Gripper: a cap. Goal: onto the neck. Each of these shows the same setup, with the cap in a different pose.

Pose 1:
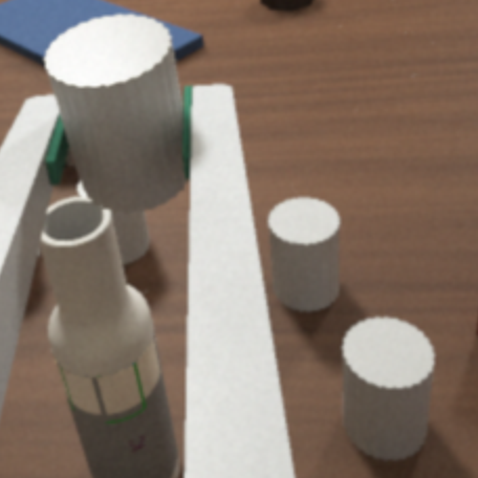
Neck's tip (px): (73, 220)
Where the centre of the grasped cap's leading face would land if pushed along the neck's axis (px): (144, 215)

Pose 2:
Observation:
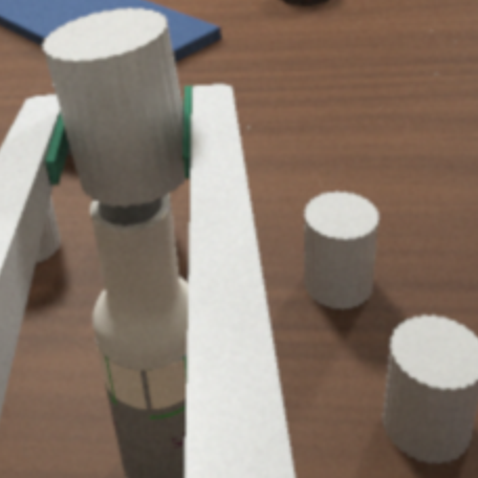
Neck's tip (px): (130, 204)
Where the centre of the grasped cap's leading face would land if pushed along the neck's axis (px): (140, 198)

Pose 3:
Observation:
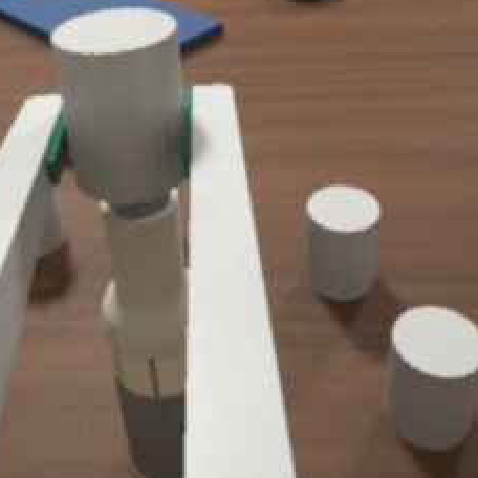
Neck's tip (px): (139, 197)
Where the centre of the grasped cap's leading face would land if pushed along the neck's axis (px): (136, 205)

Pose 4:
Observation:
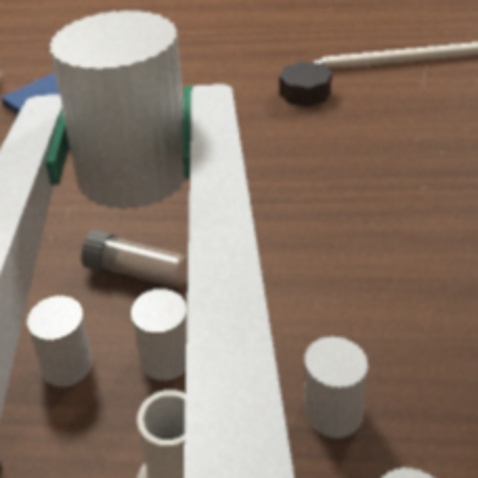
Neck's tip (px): (168, 416)
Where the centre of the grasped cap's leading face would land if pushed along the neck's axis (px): (168, 416)

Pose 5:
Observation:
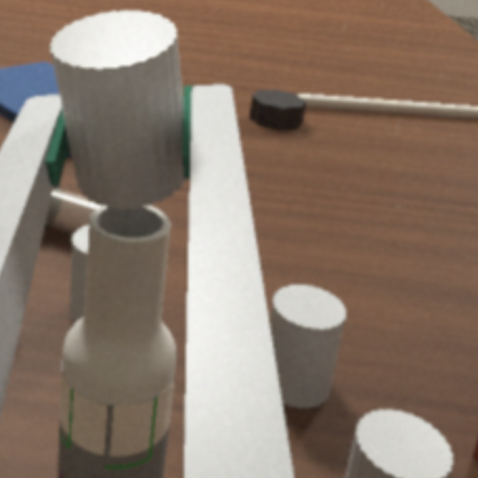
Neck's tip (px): (130, 220)
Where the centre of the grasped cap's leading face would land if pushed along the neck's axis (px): (130, 211)
